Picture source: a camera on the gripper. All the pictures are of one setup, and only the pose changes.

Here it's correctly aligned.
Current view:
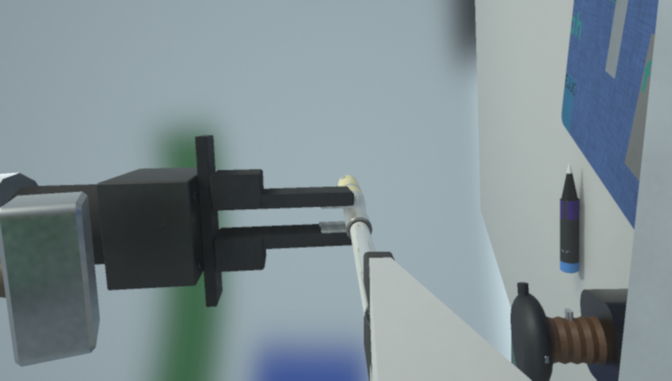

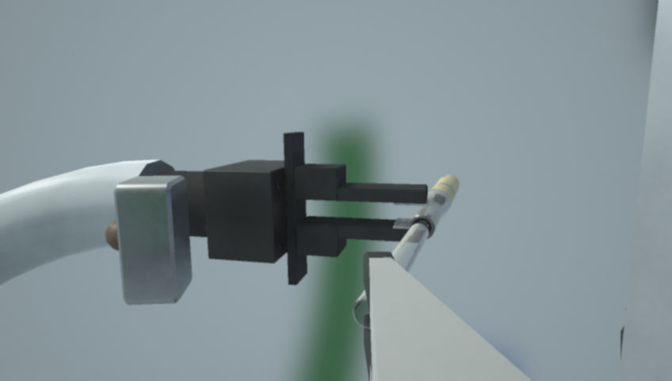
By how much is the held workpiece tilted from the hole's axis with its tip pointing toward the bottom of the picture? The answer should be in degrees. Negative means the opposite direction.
0
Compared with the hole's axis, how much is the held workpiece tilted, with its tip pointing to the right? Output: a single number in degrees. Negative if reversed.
0
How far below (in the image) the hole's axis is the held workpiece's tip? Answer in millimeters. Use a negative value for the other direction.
0.3
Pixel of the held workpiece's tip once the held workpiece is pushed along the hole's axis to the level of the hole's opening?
[421, 228]
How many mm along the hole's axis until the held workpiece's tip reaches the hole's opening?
9.0 mm

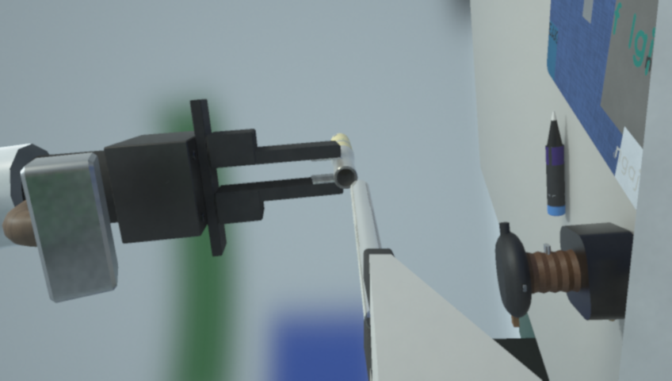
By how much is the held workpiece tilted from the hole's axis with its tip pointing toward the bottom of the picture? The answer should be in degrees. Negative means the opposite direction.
-10
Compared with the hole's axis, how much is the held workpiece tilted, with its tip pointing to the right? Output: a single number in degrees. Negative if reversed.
0
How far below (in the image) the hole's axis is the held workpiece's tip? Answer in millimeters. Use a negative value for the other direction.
-0.7
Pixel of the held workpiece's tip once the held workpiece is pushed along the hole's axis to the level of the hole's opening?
[356, 176]
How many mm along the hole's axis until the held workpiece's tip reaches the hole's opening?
Can't tell exactly from nearly end-on: roughly 10 to 33 mm. A look from the side would help.

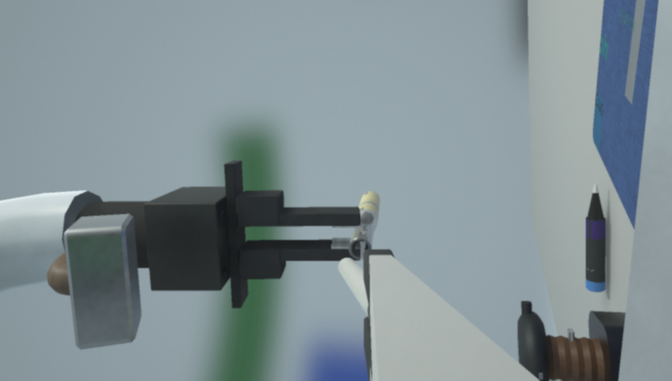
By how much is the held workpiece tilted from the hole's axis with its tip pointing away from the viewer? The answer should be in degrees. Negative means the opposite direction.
15
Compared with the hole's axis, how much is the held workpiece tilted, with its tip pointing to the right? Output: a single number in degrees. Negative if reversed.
-9
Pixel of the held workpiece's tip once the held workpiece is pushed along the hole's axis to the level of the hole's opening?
[352, 248]
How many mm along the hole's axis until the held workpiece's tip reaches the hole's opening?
30.0 mm

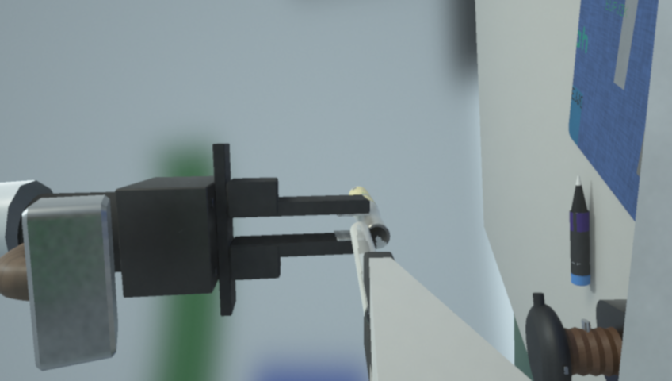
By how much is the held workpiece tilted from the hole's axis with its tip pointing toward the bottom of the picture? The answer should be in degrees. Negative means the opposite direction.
-2
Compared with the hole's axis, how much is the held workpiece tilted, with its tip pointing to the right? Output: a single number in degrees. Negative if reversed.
0
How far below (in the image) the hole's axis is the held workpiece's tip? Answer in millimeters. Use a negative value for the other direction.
-2.9
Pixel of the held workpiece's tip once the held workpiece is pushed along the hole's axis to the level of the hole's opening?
[359, 230]
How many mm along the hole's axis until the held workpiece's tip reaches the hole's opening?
Can't tell exactly from nearly end-on: roughly 0 to 5 mm. A look from the side would help.

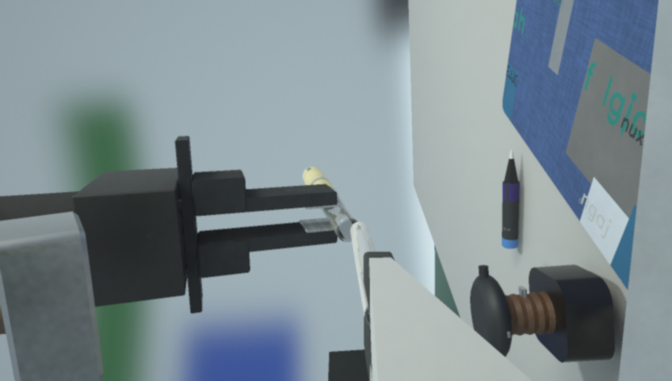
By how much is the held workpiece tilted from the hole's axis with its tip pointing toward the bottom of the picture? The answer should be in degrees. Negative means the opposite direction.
4
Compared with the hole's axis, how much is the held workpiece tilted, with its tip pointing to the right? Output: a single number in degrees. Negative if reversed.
10
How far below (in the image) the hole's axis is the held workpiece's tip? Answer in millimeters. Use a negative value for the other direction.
-2.2
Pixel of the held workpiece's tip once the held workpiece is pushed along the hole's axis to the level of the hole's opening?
[355, 225]
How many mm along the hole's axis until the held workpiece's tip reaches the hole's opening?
8.0 mm

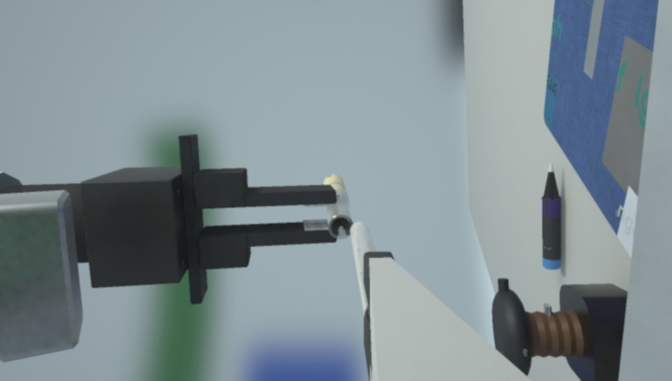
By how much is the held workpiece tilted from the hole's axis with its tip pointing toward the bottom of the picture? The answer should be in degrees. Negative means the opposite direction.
0
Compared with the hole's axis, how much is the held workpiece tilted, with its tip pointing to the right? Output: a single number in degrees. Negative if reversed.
1
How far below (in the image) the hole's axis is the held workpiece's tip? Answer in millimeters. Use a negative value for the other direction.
0.2
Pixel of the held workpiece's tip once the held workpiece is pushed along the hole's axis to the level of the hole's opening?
[358, 227]
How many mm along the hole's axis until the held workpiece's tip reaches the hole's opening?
Can't tell exactly from nearly end-on: roughly 0 to 12 mm. A look from the side would help.

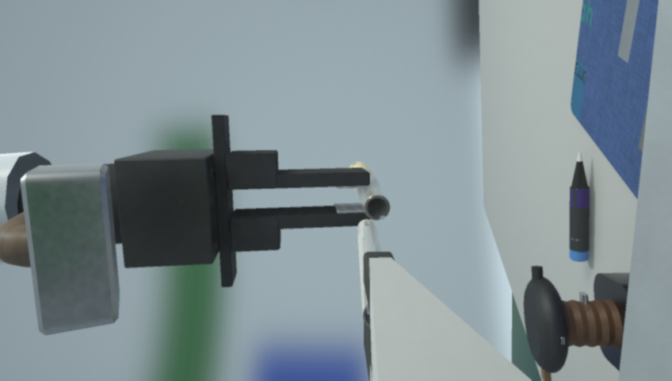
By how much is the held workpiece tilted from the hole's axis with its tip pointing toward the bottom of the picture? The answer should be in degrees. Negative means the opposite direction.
-1
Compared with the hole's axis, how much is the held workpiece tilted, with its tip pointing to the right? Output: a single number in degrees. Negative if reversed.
2
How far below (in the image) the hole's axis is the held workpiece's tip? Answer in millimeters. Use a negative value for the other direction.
9.5
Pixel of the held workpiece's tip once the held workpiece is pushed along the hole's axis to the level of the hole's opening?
[366, 227]
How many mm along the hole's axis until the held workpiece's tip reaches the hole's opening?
Can't tell exactly from nearly end-on: roughly 0 to 8 mm. A look from the side would help.
